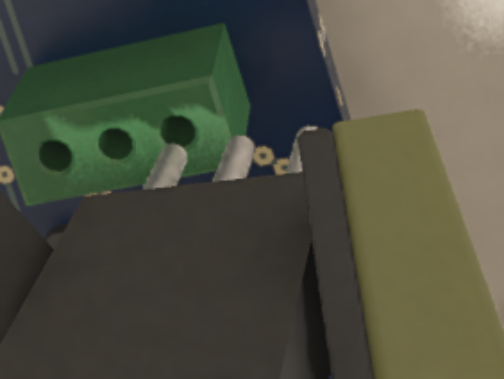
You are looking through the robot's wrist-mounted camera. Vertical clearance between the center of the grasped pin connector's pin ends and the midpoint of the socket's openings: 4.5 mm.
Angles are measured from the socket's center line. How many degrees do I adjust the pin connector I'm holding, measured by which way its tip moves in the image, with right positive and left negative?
-5°
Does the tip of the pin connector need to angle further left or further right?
Further left
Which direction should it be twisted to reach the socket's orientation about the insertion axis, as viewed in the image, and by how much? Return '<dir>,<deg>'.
counterclockwise,2
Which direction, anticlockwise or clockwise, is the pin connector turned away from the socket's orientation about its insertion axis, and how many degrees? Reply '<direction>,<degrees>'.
clockwise,2
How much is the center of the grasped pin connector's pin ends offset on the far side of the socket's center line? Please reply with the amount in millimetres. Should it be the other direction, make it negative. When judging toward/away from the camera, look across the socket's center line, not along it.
-5
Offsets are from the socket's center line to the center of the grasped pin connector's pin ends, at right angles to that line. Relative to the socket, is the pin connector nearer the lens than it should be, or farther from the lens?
Nearer
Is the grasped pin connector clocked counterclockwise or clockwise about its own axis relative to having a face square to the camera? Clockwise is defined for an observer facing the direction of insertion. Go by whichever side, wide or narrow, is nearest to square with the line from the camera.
counterclockwise
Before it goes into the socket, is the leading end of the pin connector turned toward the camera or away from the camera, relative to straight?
toward
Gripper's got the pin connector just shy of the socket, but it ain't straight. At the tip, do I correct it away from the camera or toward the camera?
Away
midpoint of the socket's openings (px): [114, 145]
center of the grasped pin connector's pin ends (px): [240, 147]
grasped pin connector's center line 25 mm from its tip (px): [167, 348]
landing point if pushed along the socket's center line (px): [244, 121]
